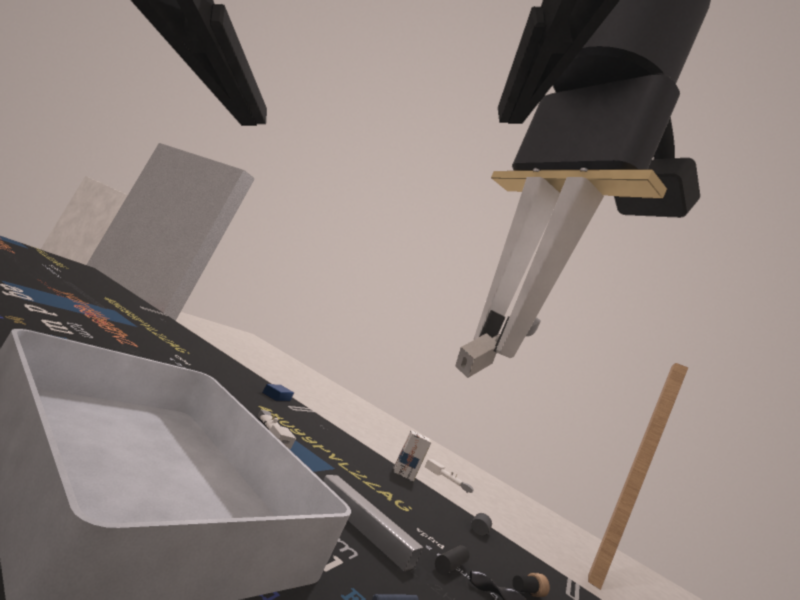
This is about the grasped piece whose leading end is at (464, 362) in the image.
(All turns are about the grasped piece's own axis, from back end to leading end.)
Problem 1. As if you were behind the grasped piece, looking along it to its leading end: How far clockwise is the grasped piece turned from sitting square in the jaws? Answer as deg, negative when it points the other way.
-23

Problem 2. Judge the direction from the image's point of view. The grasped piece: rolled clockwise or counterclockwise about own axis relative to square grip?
clockwise

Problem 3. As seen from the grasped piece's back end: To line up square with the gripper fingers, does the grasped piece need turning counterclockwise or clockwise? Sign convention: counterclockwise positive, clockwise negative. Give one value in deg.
-23
